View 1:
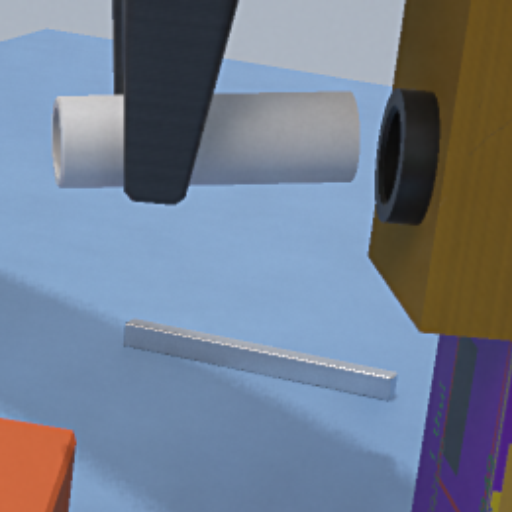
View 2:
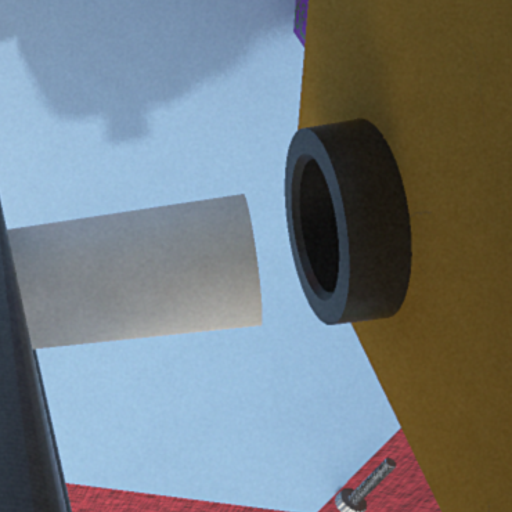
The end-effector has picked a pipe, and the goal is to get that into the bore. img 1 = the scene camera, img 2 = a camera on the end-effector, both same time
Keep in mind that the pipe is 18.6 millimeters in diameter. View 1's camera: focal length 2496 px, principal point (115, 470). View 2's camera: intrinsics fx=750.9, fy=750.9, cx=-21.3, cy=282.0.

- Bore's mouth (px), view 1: (389, 155)
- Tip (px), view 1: (349, 136)
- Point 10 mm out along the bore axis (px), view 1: (341, 150)
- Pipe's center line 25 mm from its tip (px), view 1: (229, 139)
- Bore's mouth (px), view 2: (313, 227)
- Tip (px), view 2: (251, 259)
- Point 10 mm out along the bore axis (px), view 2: (239, 238)
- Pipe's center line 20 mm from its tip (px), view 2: (109, 277)
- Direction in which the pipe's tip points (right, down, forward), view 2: [0.95, -0.13, -0.27]
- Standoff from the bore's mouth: 9 mm
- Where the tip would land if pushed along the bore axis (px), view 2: (319, 249)
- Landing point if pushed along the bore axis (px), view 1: (392, 141)
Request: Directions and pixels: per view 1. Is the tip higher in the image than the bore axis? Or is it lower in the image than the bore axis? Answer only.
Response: Higher
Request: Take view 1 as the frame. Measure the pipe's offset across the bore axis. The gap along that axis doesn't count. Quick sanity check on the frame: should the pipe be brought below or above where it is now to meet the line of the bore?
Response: Below
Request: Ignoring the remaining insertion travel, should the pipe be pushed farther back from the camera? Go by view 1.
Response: Yes.
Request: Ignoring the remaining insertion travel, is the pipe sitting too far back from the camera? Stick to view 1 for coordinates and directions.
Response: No.
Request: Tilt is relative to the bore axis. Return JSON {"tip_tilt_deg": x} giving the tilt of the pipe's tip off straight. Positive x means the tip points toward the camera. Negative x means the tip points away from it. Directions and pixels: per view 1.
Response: {"tip_tilt_deg": -3}
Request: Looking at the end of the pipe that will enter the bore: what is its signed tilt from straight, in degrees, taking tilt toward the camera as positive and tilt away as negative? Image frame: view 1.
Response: -3°
